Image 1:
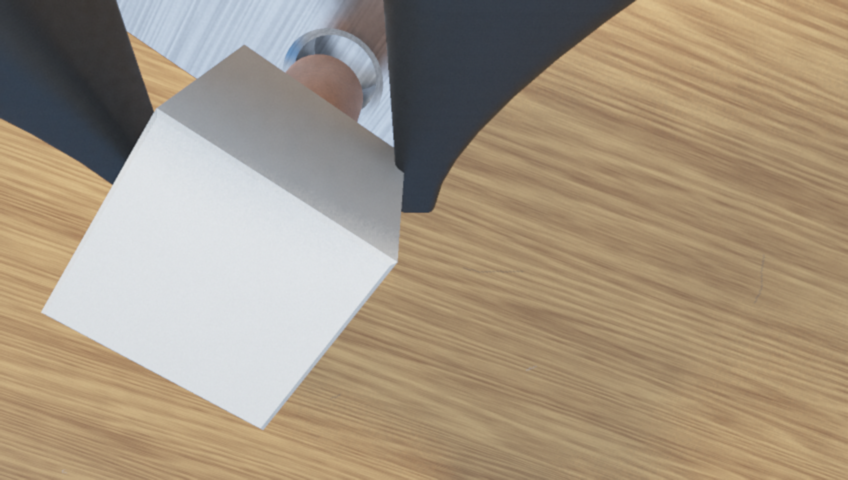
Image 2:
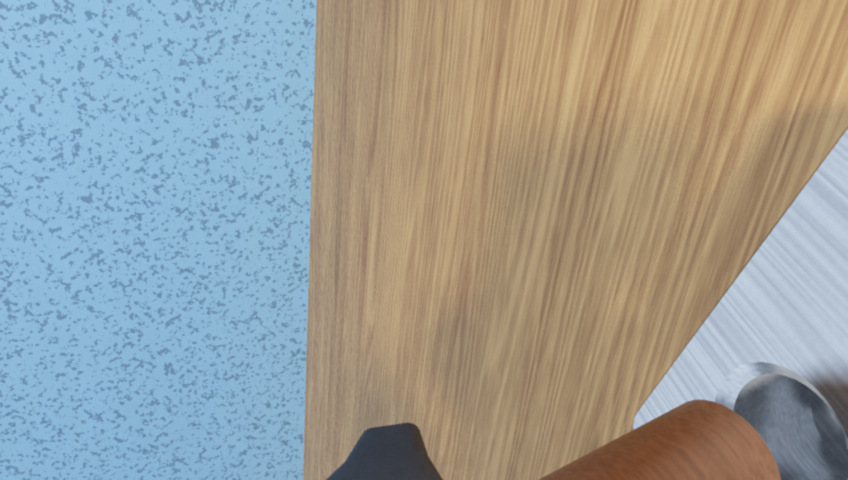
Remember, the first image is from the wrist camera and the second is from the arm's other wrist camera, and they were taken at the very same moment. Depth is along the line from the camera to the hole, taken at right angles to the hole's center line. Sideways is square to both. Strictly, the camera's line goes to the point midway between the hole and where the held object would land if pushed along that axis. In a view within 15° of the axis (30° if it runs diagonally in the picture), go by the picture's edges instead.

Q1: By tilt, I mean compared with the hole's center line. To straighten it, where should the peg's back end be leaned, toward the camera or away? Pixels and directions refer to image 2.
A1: It should be leaned away from the camera.
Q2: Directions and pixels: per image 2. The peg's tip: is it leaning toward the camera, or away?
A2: away
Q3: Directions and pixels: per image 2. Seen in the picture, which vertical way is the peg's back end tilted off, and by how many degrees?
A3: Down, 11°
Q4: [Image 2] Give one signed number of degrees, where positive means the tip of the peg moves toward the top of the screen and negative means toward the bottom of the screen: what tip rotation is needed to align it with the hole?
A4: -11
